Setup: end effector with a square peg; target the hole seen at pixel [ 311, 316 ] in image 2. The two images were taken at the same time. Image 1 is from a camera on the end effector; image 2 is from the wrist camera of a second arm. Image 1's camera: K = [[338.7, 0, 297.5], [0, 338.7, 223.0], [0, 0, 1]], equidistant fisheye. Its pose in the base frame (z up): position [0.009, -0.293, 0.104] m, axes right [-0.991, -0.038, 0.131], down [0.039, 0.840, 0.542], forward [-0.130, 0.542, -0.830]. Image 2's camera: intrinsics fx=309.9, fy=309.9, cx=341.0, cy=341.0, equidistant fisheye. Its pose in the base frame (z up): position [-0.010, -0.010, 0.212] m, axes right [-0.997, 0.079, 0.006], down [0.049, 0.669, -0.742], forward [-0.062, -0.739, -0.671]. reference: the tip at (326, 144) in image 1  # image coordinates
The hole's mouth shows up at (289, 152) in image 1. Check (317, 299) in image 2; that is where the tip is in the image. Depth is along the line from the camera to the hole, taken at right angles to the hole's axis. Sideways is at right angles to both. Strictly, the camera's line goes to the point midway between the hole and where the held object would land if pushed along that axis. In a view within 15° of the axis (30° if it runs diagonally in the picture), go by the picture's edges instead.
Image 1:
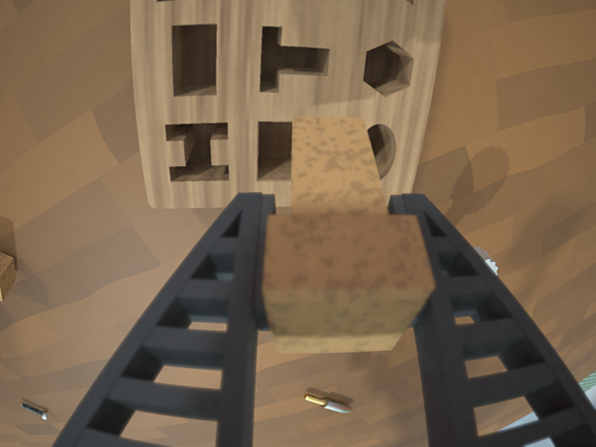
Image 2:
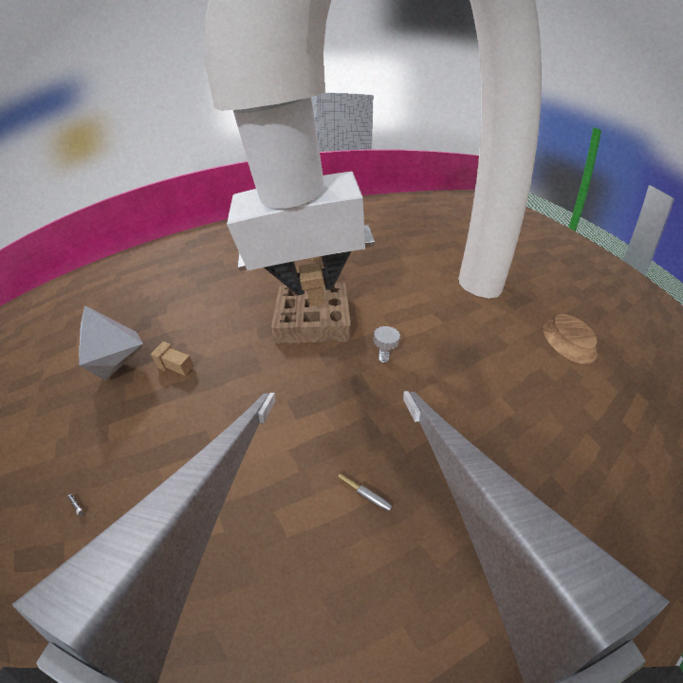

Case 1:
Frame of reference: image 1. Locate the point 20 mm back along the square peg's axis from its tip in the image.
(333, 212)

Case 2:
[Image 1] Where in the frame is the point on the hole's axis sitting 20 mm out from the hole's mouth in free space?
(299, 185)

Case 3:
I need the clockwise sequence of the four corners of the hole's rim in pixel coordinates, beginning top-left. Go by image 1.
(258, 121), (323, 123), (317, 180), (257, 180)

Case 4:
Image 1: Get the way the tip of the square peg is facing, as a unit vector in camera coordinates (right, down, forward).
[0.00, -0.76, 0.65]

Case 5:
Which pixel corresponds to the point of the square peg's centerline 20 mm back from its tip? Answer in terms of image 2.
(314, 286)

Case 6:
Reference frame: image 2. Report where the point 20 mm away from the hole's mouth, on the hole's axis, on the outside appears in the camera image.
(310, 300)

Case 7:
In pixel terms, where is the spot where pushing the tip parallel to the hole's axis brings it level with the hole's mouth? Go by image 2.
(317, 311)

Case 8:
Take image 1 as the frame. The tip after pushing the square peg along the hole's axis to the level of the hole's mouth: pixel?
(314, 125)

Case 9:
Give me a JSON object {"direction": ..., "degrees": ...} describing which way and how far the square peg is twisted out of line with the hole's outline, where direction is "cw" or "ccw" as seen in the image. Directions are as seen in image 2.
{"direction": "ccw", "degrees": 5}

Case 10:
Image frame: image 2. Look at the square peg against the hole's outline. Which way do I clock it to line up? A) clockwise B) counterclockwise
A

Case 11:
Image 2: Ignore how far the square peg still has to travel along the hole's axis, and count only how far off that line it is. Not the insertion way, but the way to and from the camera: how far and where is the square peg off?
7 mm too far from the camera

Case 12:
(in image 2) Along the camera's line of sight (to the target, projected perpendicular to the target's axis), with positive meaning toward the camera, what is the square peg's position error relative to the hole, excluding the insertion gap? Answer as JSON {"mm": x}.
{"mm": -7}

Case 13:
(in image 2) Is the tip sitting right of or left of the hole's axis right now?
right

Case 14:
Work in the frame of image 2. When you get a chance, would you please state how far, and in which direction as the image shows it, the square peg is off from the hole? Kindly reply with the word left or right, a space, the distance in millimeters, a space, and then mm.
right 6 mm

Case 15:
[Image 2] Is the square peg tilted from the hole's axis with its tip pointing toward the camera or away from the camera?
away

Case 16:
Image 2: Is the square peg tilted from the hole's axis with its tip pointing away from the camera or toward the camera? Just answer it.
away

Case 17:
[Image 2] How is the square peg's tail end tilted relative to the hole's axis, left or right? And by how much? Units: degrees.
7° left

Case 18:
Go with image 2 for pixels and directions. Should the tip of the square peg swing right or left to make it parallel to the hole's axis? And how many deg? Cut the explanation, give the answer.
7° left

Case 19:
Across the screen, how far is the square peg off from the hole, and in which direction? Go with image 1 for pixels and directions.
9 mm to the right

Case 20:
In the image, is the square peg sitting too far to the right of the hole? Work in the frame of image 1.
Yes
